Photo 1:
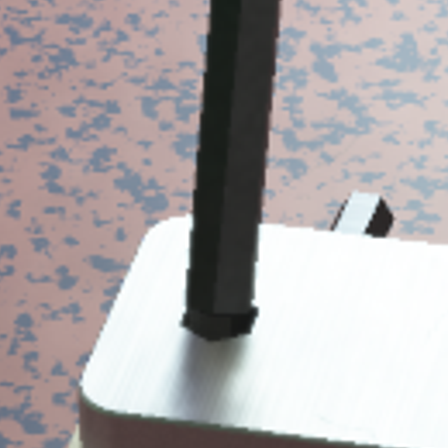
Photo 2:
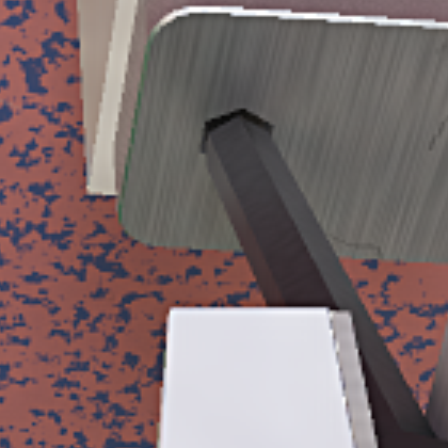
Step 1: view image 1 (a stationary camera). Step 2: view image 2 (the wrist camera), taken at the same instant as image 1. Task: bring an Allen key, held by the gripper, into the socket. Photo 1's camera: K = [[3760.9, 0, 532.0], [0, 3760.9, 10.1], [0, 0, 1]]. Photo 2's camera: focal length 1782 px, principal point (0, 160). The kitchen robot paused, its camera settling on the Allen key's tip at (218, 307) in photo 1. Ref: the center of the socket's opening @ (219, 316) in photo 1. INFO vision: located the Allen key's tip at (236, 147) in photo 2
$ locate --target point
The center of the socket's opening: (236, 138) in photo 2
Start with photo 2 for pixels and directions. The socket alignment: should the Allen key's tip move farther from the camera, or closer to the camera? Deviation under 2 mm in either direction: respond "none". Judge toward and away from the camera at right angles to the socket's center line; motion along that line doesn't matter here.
none
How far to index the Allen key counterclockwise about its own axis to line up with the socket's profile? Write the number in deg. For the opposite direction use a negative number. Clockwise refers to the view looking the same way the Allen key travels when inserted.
-5
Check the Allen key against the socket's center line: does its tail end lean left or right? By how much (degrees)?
right, 7°
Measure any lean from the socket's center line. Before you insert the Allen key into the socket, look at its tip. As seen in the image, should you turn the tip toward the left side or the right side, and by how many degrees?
The right side, 7 degrees
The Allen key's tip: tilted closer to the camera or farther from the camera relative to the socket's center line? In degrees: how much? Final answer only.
farther, 19°
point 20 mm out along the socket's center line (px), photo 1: (214, 122)
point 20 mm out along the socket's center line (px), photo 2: (260, 296)
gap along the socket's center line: 1.1 mm
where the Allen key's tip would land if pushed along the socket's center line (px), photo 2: (235, 139)
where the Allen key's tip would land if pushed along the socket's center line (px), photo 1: (218, 317)
